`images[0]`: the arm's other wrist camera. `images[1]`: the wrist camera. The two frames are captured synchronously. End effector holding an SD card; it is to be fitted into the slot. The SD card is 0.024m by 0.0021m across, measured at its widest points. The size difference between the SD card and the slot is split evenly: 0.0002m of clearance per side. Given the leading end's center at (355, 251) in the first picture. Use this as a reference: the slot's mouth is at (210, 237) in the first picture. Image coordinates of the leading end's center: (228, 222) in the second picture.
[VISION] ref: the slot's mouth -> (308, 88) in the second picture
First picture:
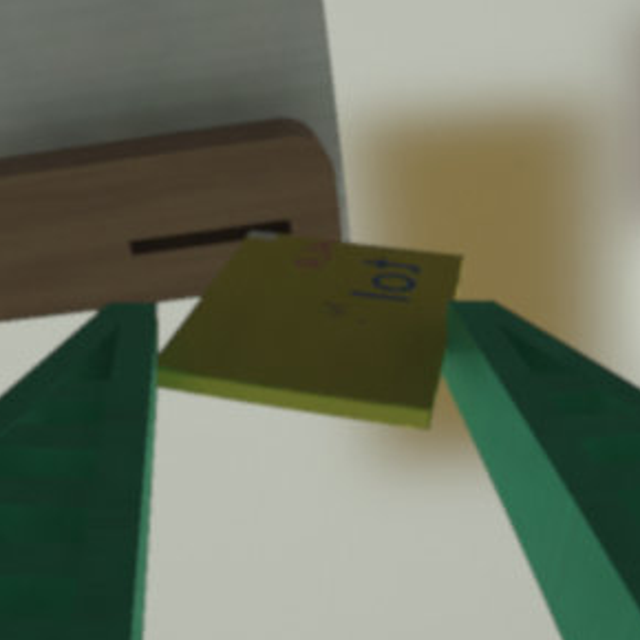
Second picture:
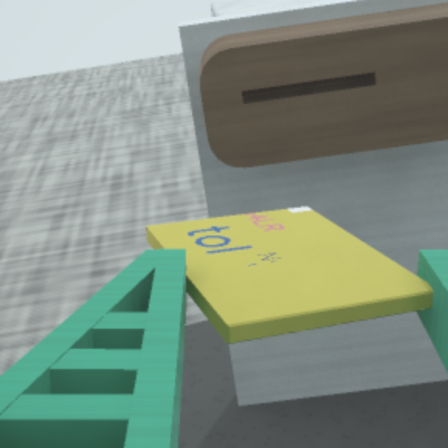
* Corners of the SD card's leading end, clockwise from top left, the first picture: (251, 230), (463, 254), (462, 272), (251, 247)
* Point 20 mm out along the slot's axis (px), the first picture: (212, 284)
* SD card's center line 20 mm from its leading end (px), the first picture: (317, 333)
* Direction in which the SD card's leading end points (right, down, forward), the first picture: [0.33, -0.33, 0.89]
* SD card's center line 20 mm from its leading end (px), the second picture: (288, 274)
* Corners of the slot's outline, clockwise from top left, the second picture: (241, 91), (375, 72), (376, 85), (243, 104)
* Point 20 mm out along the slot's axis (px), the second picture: (324, 117)
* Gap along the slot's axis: 37.2 mm
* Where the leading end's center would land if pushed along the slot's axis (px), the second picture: (223, 142)
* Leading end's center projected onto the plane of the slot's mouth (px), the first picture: (315, 170)
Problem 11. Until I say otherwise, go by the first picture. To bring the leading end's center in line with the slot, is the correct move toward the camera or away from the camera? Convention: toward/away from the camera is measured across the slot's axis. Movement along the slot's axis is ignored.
Away
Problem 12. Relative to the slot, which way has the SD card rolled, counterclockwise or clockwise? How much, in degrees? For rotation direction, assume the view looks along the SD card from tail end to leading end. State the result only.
8° clockwise
